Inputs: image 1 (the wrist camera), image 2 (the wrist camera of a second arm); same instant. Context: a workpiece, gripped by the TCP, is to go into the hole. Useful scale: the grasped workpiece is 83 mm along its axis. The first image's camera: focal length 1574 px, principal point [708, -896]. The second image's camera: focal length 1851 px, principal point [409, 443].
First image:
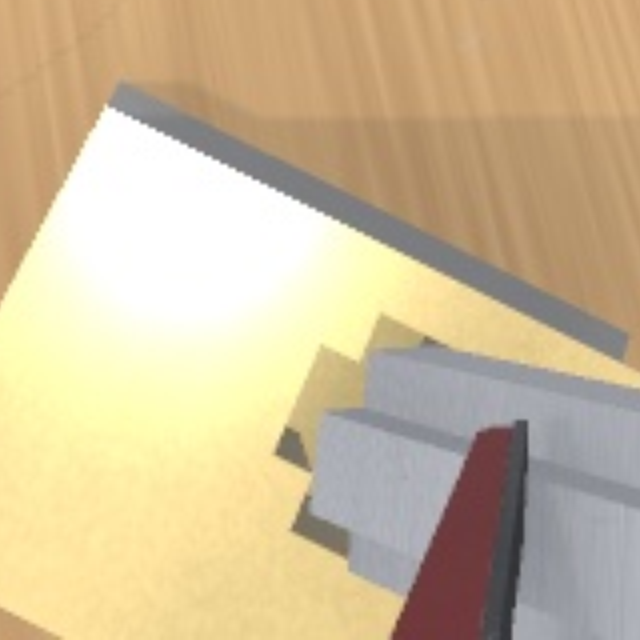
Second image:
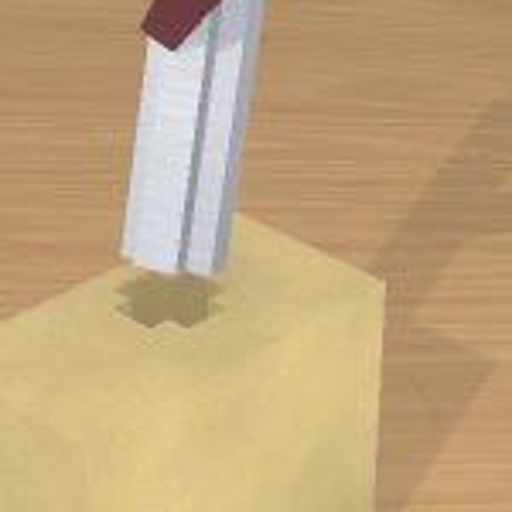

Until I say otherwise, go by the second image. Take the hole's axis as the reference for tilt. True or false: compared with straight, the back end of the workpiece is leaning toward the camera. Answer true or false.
false
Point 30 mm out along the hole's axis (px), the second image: [165, 136]
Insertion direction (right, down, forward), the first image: [-0.26, 0.54, 0.80]
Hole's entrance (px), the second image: [169, 299]

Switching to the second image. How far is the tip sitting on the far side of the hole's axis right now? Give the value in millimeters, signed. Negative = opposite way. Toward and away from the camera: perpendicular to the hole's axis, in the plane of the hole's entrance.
1

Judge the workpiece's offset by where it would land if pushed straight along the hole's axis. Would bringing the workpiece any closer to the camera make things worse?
No
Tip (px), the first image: [393, 453]
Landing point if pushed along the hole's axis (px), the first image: [387, 443]
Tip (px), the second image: [173, 263]
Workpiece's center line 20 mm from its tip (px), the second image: [189, 144]

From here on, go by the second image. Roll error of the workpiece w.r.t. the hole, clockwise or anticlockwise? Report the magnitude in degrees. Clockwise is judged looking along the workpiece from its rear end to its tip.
22° anticlockwise

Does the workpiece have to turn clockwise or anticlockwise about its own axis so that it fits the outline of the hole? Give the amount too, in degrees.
22° clockwise
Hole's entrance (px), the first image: [377, 438]

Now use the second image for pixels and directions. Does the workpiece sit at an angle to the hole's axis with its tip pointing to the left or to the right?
Left

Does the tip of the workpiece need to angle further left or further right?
Further right
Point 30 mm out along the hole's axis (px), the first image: [409, 490]
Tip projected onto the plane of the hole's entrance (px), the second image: [174, 297]
